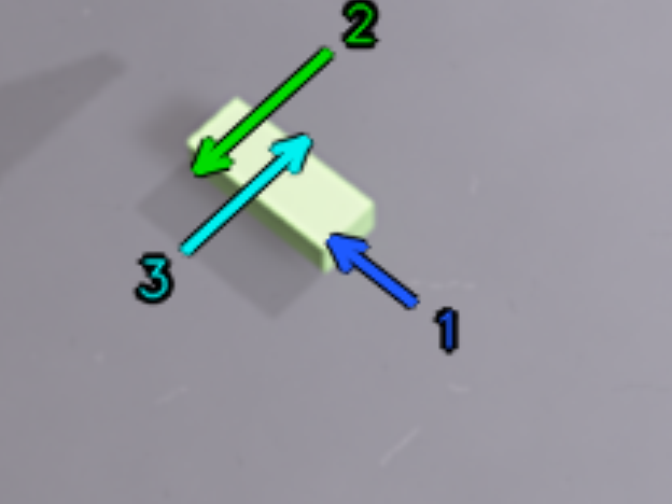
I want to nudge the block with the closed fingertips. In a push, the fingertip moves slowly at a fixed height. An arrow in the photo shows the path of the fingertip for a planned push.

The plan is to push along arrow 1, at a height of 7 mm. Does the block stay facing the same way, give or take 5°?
Yes.
